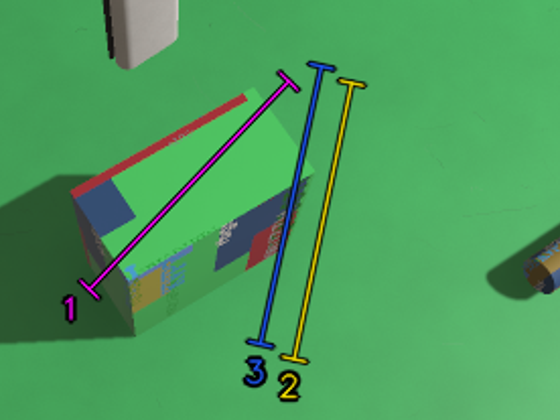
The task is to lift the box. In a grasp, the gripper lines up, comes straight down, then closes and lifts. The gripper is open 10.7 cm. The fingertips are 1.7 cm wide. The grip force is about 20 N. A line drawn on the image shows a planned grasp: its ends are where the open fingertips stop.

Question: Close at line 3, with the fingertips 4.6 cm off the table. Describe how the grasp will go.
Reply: A finger catches its edge, and pushes it aside.
